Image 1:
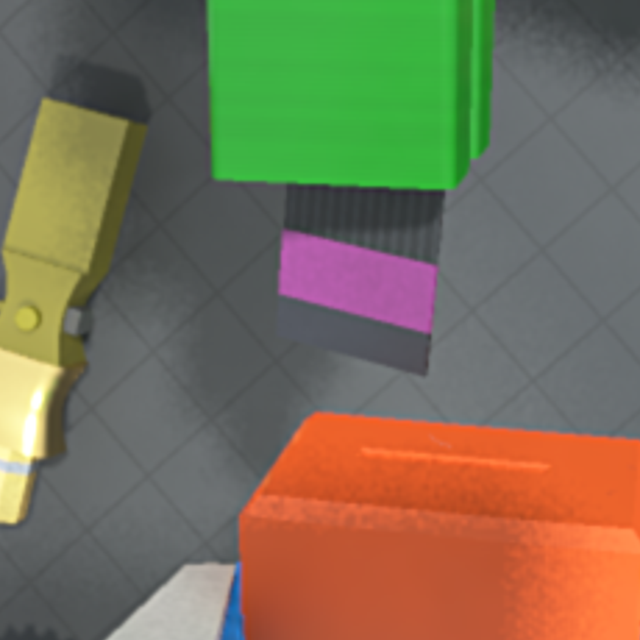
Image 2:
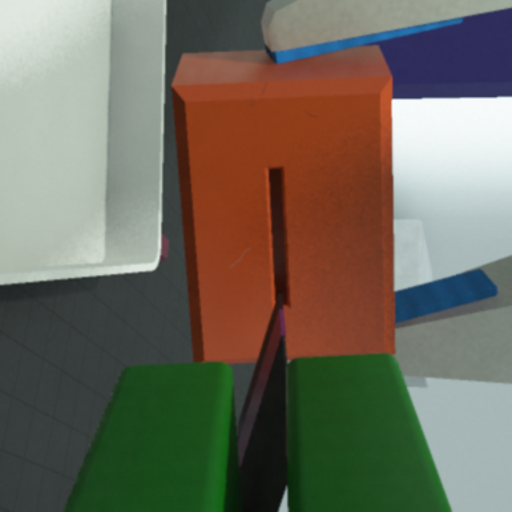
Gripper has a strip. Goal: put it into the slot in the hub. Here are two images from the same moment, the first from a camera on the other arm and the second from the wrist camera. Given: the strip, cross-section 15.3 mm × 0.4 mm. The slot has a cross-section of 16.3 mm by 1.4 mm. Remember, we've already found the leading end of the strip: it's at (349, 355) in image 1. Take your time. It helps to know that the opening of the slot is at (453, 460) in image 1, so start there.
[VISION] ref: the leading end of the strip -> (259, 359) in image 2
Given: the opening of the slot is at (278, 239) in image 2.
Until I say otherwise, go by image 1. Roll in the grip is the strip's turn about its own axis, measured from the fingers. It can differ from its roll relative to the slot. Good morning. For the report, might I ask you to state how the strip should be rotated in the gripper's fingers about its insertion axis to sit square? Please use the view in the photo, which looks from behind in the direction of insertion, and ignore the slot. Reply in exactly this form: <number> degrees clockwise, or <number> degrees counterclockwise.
19 degrees counterclockwise
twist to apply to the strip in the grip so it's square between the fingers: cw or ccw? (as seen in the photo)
ccw
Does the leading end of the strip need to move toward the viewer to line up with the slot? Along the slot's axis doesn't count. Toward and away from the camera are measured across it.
Yes
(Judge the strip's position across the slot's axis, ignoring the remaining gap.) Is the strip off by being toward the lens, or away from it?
Away from the lens, 4.0 mm.
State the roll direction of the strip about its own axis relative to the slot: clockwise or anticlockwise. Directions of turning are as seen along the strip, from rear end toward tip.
Clockwise
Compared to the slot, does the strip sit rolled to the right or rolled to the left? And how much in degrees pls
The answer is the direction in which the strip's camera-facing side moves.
19° left
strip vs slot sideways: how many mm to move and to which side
9.4 mm, right
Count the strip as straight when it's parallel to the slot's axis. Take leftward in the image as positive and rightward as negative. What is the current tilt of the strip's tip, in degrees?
3°
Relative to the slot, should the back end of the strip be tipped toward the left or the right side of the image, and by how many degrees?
Toward the left side, 3 degrees
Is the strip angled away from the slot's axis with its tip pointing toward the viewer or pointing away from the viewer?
Away
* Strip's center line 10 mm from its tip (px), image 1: (358, 246)
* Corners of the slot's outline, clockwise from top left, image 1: (363, 449), (547, 465), (545, 471), (360, 455)
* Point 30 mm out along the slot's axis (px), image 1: (467, 119)
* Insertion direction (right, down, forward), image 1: [-0.04, 0.96, 0.27]
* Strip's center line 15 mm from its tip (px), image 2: (262, 435)
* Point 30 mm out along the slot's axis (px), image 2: (280, 389)
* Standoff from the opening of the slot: 8.1 mm
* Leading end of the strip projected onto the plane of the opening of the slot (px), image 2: (260, 322)
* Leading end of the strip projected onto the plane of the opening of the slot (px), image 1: (348, 440)
